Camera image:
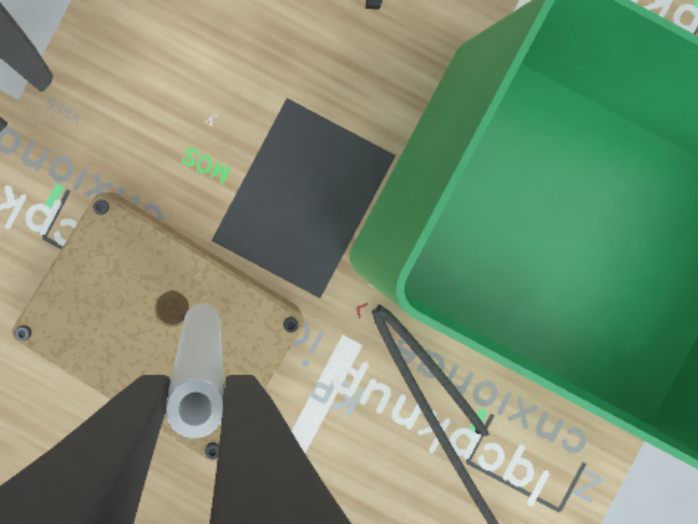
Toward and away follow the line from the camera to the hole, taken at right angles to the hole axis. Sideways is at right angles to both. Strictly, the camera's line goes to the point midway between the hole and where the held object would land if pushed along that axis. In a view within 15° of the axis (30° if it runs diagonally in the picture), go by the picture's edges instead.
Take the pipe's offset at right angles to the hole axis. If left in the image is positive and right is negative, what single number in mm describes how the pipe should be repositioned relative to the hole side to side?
+13.1 mm
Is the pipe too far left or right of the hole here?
right
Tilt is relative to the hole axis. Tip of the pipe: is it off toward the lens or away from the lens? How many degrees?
Away from the lens, 2°
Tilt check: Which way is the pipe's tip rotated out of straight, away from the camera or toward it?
The tip is rotated 2° away from the camera.
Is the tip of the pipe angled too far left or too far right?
Too far left
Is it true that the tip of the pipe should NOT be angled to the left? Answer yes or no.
yes
